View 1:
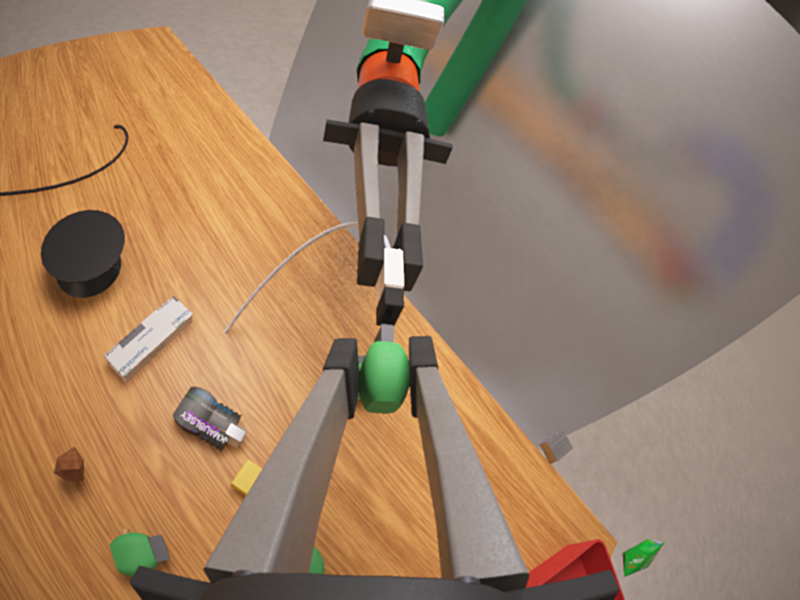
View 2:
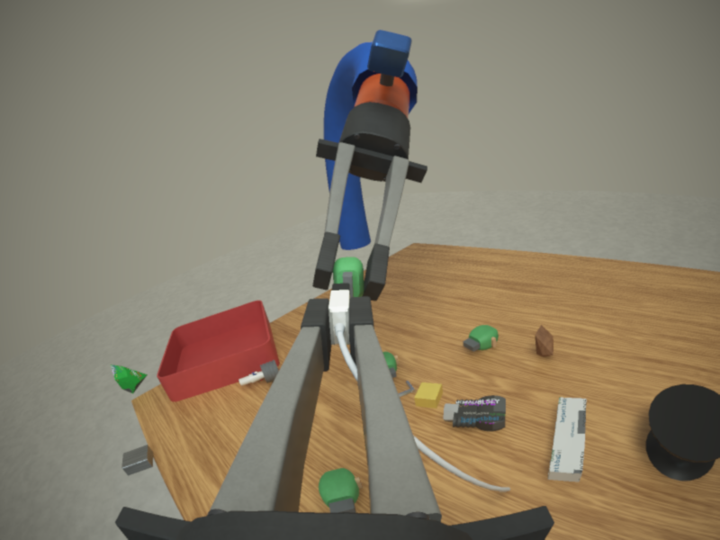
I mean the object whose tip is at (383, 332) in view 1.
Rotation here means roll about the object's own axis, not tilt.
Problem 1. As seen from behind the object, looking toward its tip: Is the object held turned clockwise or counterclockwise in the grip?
Clockwise
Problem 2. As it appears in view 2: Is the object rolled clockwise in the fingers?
No
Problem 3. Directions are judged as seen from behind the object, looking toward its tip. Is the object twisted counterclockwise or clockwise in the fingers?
Clockwise
